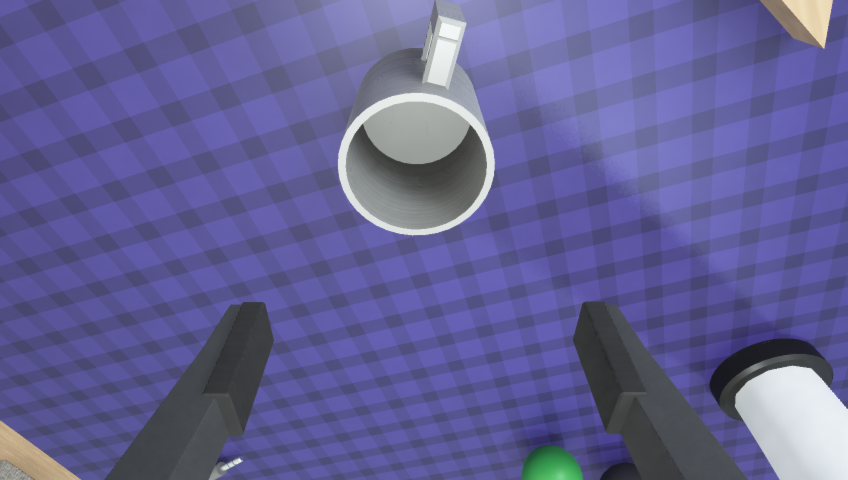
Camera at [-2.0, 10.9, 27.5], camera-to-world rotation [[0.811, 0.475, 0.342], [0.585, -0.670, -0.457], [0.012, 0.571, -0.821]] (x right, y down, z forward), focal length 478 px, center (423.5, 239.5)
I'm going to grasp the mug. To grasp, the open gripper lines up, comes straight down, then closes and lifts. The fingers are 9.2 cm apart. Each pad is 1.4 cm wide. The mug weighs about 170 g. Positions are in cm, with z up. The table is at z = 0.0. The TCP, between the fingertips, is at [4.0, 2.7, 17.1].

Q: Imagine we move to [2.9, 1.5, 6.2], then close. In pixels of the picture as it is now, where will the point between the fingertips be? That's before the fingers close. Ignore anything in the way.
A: [387, 168]

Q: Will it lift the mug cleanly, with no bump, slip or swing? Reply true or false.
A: false
